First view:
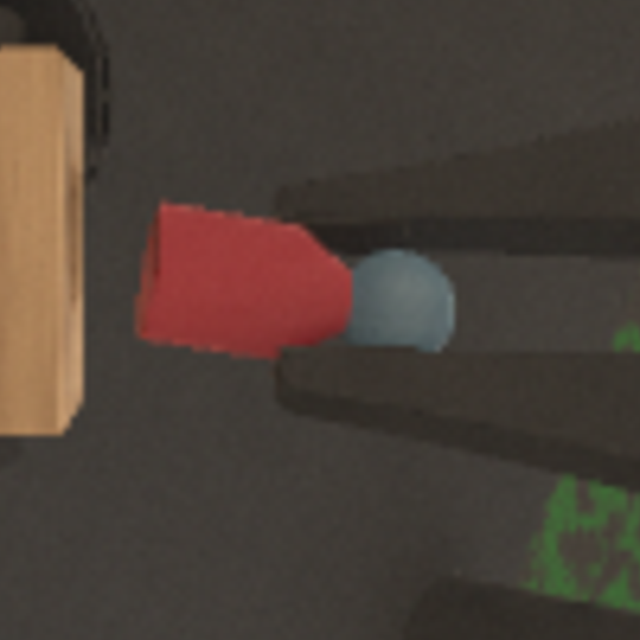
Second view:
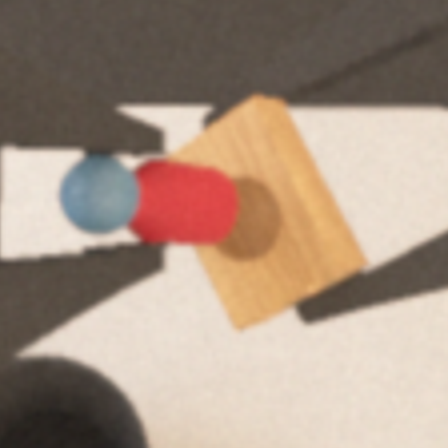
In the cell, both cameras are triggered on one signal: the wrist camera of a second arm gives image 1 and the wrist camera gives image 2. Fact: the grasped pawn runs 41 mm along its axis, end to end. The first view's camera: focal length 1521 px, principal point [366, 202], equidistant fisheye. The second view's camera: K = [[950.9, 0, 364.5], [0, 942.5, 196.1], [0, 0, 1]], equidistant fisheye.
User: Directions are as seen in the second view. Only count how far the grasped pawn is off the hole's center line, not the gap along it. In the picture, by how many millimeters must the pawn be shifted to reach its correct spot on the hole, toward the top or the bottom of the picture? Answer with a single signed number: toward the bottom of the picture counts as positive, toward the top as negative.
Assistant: +3 mm
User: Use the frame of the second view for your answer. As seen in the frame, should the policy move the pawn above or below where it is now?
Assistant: Below
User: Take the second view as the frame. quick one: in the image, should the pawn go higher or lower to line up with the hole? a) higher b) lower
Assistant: b
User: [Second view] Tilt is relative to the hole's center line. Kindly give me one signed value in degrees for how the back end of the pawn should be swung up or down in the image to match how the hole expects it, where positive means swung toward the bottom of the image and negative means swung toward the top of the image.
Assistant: +6°
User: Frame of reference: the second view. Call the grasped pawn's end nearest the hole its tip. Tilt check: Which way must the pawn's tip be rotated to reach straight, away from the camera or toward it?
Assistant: The tip must be rotated 10° away from the camera.
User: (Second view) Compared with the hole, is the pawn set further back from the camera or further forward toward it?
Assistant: Further back
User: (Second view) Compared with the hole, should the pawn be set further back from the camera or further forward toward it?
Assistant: Further forward
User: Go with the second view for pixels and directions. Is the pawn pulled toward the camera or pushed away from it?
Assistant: pushed
